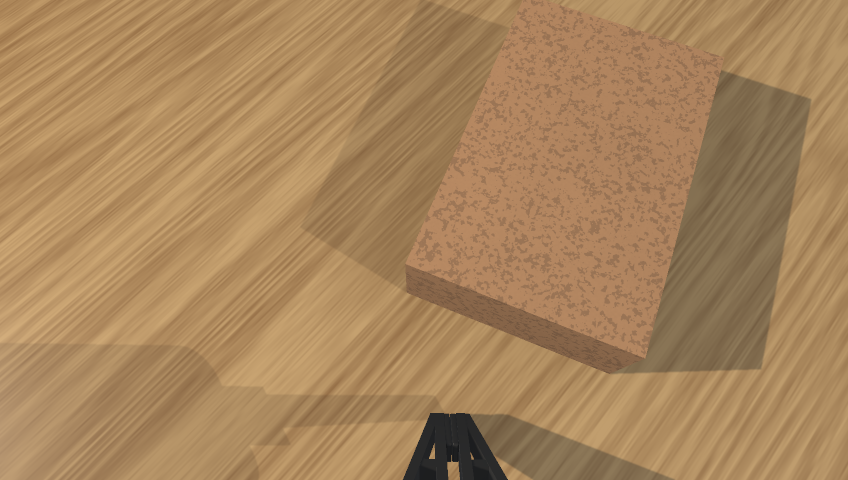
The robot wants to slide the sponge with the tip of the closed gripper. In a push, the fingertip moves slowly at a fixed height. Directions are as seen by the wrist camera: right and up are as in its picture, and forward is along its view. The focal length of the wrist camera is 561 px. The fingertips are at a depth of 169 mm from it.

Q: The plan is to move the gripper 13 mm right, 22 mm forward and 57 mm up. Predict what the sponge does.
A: It slides, and turns clockwise by about 10° (seen from above).
